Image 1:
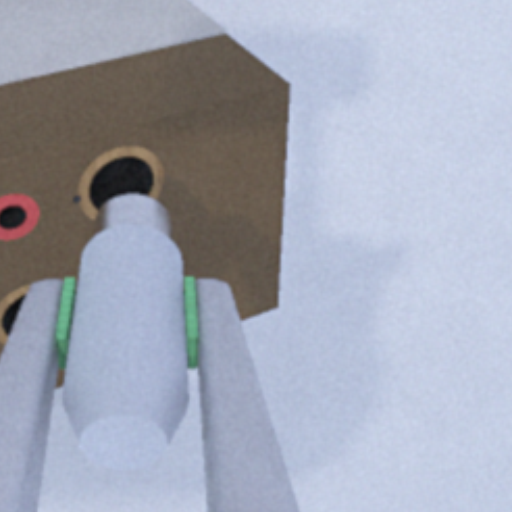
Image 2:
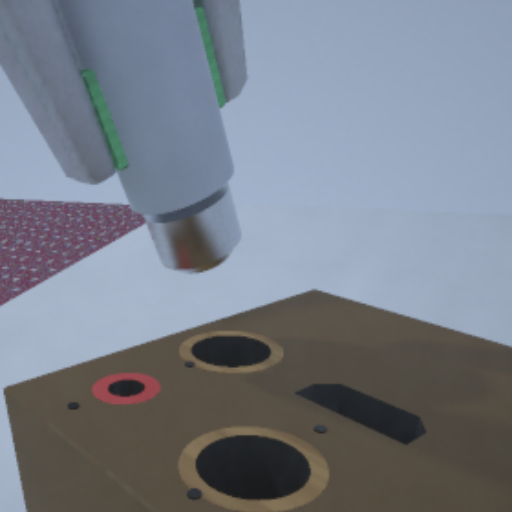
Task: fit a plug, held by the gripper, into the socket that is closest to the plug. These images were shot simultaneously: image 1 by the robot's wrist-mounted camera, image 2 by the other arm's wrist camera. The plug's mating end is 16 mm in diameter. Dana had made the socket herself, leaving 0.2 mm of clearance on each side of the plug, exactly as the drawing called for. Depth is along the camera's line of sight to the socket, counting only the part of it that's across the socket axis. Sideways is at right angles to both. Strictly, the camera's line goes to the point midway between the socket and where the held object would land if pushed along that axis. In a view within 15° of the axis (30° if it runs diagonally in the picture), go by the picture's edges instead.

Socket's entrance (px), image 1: x=121, y=185
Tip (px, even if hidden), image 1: x=133, y=219
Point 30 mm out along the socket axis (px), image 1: x=171, y=267
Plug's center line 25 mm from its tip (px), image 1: x=129, y=306
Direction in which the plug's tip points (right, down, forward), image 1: [0.00, -0.51, 0.86]
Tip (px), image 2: x=203, y=257
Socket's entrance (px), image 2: x=230, y=350
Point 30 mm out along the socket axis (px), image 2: x=238, y=193
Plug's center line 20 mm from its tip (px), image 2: x=170, y=151
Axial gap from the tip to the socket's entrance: 18.5 mm
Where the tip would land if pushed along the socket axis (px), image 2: x=202, y=347
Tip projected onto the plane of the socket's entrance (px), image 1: x=105, y=172
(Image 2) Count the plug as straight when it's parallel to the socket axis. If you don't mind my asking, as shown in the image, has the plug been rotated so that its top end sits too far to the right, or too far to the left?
Its top end sits 17° too far to the left.
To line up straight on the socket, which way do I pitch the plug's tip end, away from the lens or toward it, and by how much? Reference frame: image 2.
Toward the lens, 14°
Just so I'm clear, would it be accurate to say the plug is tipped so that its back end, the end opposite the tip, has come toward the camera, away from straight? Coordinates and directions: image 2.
Yes
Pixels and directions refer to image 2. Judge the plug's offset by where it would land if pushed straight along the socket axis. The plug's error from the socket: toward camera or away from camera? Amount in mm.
Away from camera, 1.3 mm.
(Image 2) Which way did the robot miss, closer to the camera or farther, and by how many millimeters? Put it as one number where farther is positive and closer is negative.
+1.3 mm
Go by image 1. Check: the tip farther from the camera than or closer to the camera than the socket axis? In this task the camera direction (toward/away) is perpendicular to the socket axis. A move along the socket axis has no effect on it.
Closer
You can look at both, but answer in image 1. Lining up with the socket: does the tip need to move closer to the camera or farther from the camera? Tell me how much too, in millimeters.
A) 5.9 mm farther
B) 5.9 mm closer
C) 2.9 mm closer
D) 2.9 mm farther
A
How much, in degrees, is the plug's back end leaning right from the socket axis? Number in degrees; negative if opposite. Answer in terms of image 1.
-20
